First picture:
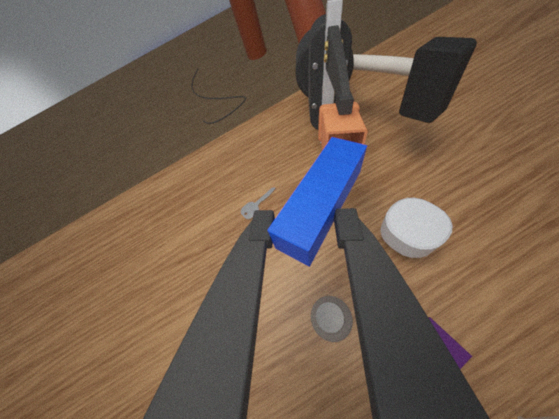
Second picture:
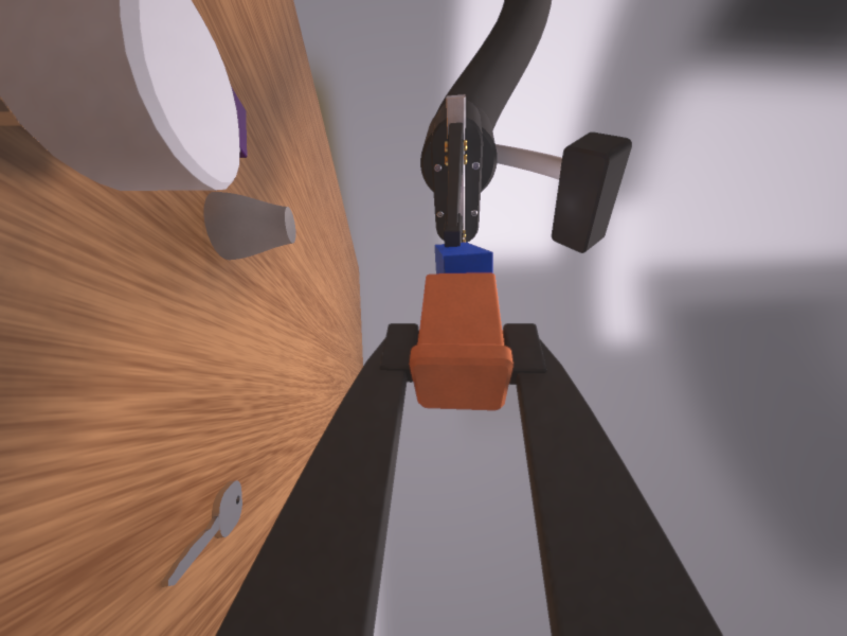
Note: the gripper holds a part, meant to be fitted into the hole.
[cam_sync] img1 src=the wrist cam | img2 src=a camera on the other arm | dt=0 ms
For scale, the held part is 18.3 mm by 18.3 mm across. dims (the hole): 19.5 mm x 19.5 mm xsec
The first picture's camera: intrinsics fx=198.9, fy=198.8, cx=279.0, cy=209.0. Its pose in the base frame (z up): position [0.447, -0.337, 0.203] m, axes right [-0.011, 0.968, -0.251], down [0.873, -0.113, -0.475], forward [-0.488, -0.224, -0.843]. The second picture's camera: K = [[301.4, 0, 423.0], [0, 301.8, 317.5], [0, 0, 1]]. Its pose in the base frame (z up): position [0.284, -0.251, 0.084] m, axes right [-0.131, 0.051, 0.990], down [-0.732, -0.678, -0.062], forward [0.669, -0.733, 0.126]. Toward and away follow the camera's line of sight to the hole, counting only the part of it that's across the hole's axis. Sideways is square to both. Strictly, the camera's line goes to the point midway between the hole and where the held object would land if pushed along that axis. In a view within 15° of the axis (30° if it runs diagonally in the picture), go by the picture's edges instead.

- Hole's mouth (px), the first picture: [344, 148]
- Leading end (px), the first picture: [346, 154]
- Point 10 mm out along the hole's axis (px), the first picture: [346, 158]
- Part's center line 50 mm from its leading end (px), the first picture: [303, 226]
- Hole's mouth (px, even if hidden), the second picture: [460, 298]
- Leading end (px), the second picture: [469, 279]
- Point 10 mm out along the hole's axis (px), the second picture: [460, 280]
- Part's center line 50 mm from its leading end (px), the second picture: [453, 262]
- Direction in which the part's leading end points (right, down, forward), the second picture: [0.02, 0.30, -0.95]
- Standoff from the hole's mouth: 11.5 mm
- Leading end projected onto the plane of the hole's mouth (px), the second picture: [469, 300]
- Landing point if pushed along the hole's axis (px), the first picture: [343, 143]

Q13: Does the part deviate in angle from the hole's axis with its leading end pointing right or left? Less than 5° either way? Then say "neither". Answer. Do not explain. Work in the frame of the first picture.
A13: Right

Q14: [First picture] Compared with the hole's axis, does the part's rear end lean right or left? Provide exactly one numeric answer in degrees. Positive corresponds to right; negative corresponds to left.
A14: -30.0

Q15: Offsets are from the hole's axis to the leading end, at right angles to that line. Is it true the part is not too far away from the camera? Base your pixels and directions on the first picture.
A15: Yes

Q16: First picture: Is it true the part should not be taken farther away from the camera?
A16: No

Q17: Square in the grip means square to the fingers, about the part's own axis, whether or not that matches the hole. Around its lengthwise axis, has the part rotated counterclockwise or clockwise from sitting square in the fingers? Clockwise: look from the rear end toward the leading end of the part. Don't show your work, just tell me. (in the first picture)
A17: Counterclockwise

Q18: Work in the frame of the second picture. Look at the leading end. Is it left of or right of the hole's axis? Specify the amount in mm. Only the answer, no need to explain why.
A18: Right, 3.3 mm
